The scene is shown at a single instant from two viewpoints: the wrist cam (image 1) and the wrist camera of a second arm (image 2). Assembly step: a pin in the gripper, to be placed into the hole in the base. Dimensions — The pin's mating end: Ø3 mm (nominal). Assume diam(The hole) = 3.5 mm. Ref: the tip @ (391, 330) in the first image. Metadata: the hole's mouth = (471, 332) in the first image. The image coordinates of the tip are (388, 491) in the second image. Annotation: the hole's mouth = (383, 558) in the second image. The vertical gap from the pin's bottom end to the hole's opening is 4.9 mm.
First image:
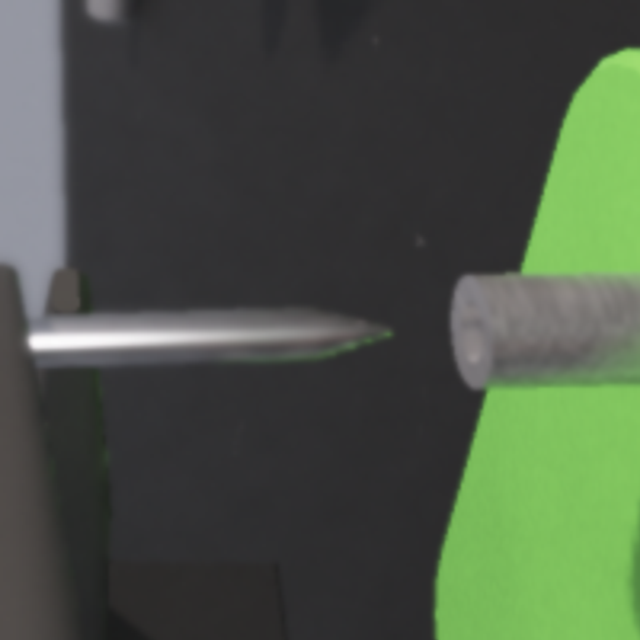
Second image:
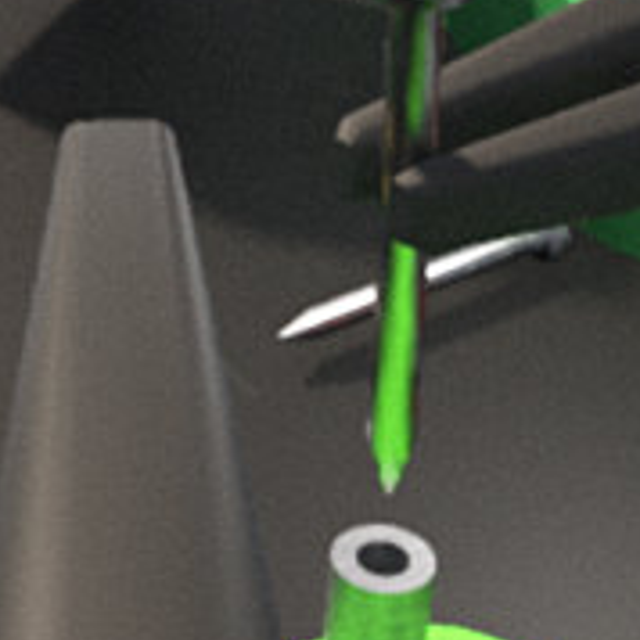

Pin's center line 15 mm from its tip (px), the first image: (130, 339)
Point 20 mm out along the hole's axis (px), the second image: (408, 288)
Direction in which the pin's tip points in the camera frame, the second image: [0.02, 0.85, 0.52]
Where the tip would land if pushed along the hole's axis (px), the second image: (382, 554)
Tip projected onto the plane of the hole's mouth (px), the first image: (473, 328)
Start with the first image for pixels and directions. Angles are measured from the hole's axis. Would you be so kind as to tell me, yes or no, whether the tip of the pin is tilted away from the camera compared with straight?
No
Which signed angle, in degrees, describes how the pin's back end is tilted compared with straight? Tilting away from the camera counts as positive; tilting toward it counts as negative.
+7°
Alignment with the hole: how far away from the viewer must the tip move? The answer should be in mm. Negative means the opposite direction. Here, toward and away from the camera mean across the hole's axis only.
+0.4
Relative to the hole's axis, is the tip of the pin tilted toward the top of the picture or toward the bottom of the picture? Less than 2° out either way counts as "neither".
neither
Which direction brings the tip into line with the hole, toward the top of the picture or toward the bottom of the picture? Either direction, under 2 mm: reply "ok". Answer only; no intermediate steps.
ok
